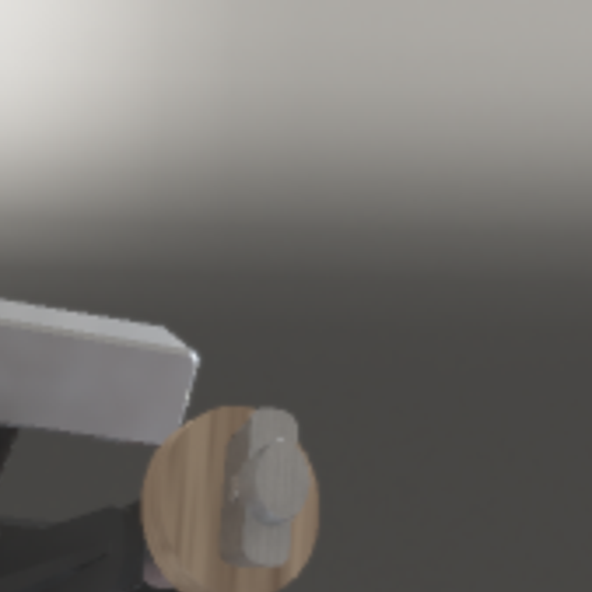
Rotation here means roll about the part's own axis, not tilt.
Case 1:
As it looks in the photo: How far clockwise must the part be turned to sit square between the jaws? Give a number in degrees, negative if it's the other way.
-5
